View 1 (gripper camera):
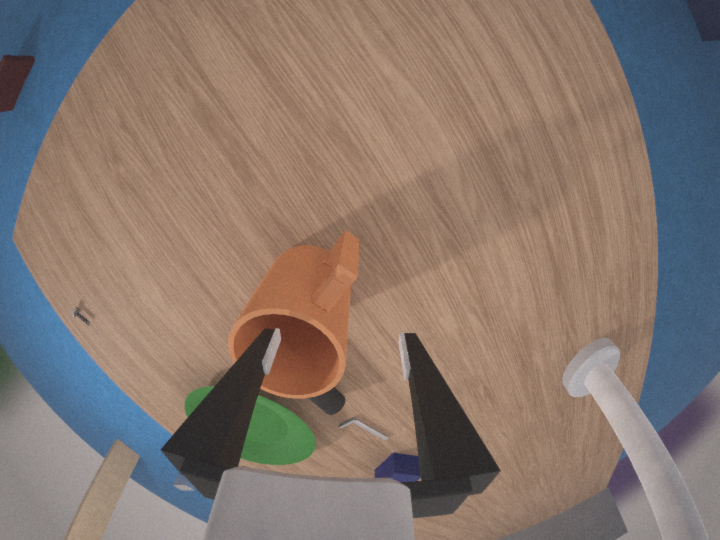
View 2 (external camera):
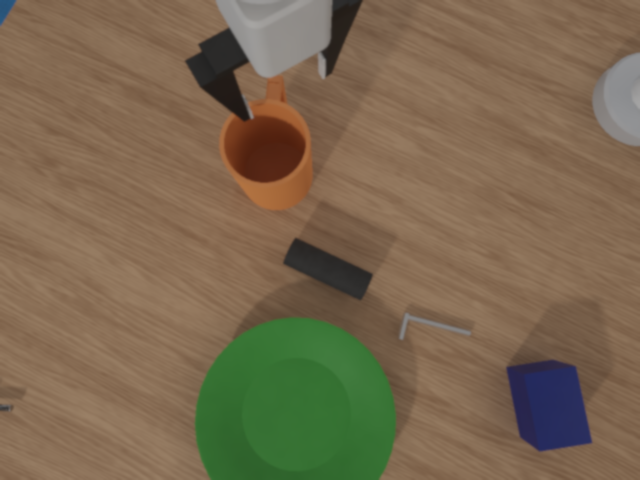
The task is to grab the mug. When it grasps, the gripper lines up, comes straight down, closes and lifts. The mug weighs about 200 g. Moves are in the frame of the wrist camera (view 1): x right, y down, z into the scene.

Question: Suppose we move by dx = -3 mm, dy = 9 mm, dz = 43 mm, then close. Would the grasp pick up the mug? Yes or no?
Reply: Yes

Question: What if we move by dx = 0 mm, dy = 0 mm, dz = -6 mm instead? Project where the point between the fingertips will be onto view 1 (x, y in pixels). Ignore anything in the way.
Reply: (338, 339)

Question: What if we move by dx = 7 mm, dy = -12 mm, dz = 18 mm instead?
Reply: (354, 308)

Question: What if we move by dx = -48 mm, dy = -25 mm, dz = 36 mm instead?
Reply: (268, 283)

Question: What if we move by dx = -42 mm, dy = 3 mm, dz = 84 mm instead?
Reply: (294, 315)

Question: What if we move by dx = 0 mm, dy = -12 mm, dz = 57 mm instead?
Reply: (344, 301)

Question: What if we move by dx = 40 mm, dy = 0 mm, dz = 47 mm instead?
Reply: (404, 320)

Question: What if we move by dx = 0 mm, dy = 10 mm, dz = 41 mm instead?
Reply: (343, 336)

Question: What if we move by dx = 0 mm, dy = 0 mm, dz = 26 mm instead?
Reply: (342, 326)
